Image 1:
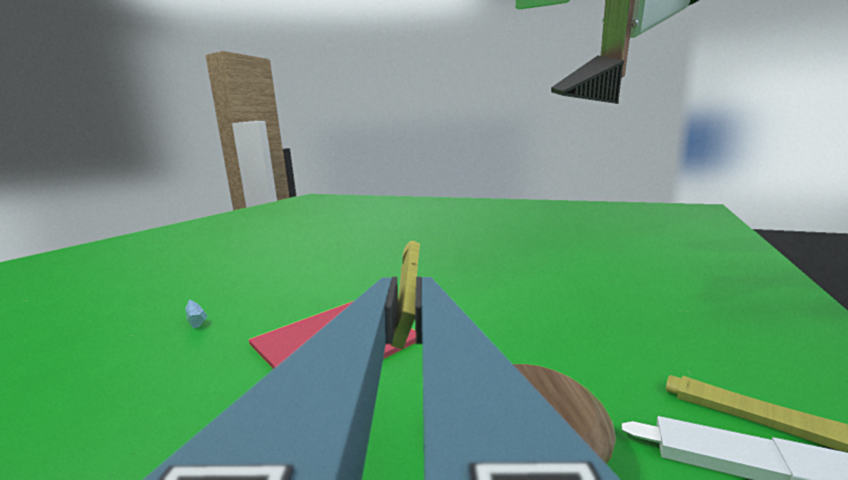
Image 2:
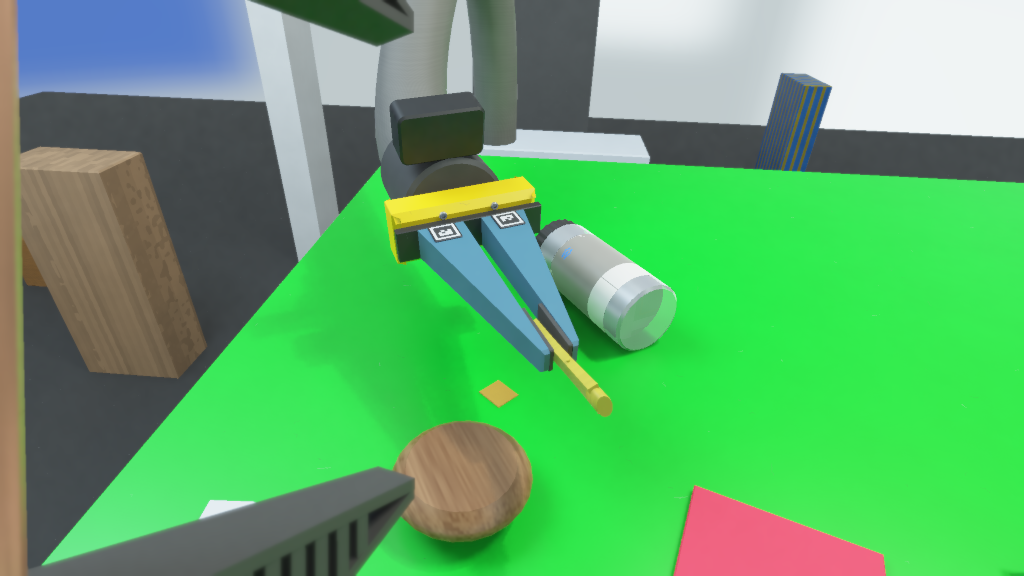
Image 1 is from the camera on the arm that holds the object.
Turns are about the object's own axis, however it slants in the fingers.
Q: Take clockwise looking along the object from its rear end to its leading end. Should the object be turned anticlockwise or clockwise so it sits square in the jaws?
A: Anticlockwise
